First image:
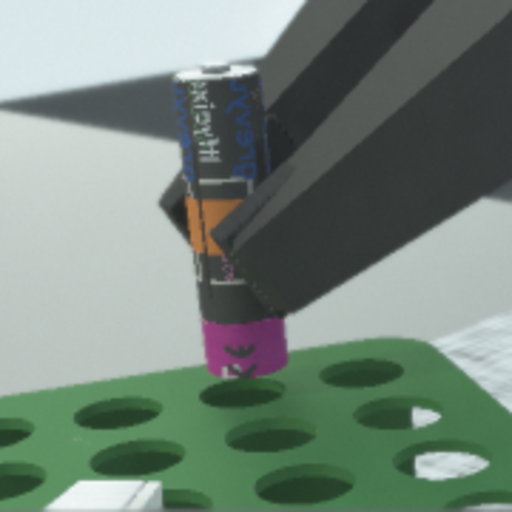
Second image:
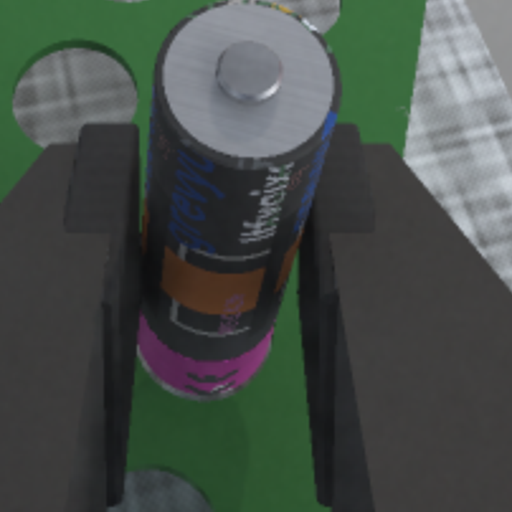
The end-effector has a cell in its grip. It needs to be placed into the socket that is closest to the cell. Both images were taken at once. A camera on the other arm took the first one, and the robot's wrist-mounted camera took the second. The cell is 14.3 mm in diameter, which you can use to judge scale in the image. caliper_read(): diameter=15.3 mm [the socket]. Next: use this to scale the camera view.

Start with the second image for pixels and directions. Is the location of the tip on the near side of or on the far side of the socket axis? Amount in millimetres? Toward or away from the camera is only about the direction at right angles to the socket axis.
1.5 mm to the near side
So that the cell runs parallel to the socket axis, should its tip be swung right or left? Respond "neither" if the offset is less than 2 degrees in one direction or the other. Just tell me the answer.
neither
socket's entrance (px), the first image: [242, 392]
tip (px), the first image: [248, 366]
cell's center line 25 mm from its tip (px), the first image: [232, 225]
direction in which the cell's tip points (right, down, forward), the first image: [0.06, 0.91, 0.40]
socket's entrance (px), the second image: [203, 323]
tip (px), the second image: [203, 322]
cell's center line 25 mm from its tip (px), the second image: [222, 219]
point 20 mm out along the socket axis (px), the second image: [217, 247]
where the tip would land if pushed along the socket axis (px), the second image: [200, 338]
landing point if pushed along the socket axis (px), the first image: [250, 391]
